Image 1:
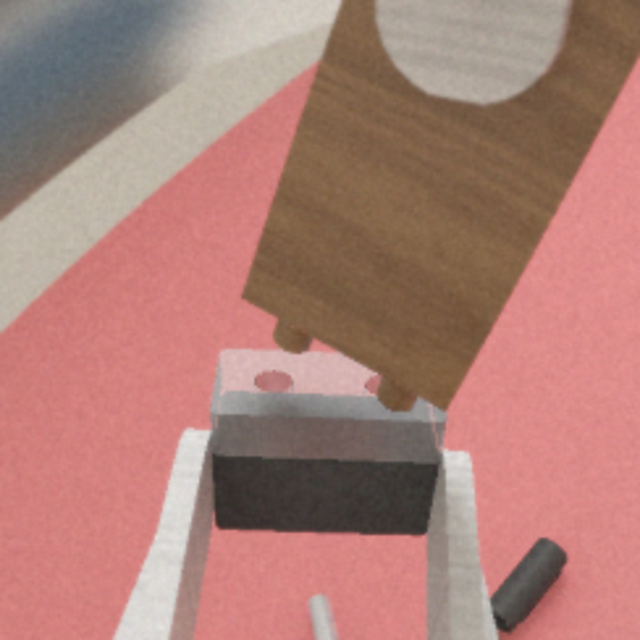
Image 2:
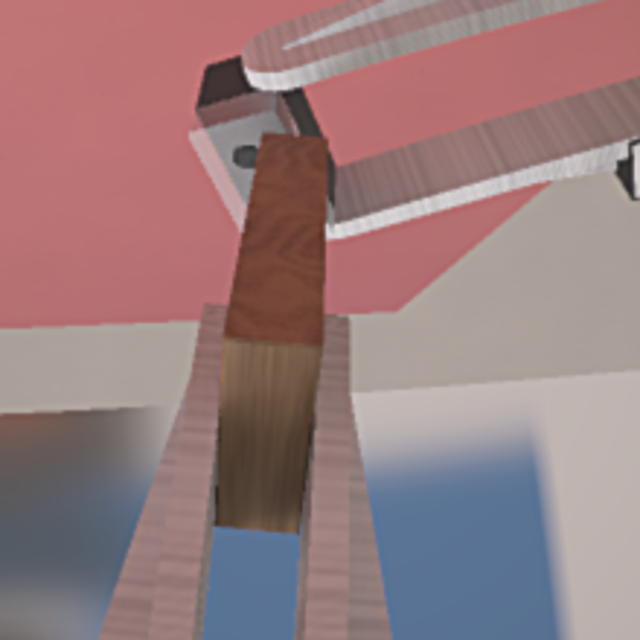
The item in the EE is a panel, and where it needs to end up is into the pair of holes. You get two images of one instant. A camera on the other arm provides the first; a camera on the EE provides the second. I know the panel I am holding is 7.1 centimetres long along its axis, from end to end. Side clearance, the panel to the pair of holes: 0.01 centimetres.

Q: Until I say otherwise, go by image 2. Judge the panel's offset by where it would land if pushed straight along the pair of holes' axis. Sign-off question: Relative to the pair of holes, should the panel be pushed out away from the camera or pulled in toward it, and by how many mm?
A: Out away from the camera, 4 mm

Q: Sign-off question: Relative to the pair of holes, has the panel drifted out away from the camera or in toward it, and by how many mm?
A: In toward the camera, 4 mm

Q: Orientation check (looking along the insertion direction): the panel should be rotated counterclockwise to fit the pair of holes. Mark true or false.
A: True

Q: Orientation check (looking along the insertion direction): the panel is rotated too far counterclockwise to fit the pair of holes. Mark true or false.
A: False

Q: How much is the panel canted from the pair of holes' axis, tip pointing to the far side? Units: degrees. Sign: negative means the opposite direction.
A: 16
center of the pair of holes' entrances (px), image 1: (329, 383)
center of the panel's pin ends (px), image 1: (341, 371)
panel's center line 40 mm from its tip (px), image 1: (451, 122)
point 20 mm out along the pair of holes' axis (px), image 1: (337, 265)
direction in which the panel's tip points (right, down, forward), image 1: [-0.32, 0.67, 0.66]
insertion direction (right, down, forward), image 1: [-0.07, 0.78, 0.62]
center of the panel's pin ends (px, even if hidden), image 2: (289, 197)
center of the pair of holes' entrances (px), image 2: (264, 188)
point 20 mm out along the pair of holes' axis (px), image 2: (255, 261)
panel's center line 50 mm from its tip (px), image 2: (273, 350)
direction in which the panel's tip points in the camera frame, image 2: [0.04, -0.54, 0.84]
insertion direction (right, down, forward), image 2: [0.05, -0.75, 0.66]
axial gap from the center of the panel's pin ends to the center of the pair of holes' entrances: 6 mm
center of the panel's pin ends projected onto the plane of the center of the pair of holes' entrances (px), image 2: (291, 176)
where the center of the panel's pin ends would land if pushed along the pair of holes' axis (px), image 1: (338, 407)
